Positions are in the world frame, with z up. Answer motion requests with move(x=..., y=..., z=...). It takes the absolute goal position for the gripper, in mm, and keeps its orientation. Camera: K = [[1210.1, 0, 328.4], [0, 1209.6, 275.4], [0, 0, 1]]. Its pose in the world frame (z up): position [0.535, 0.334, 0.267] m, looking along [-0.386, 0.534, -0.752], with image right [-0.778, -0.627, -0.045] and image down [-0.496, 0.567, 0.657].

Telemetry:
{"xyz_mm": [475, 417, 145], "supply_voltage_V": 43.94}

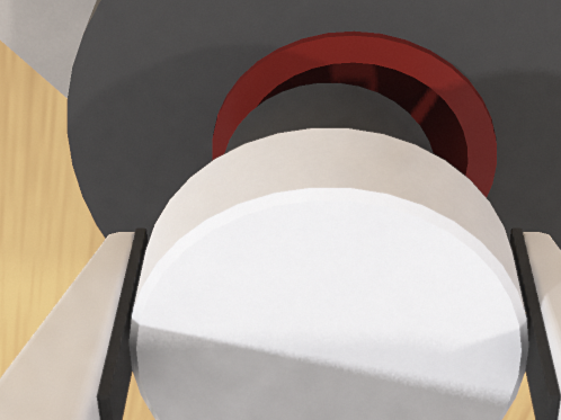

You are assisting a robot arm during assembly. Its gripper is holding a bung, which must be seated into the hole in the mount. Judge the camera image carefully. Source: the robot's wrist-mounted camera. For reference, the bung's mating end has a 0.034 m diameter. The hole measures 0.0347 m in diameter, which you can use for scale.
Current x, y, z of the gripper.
[475, 417, 145]
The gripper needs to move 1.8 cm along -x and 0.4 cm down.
move(x=457, y=417, z=141)
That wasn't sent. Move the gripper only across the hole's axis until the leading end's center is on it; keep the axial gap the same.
move(x=471, y=416, z=145)
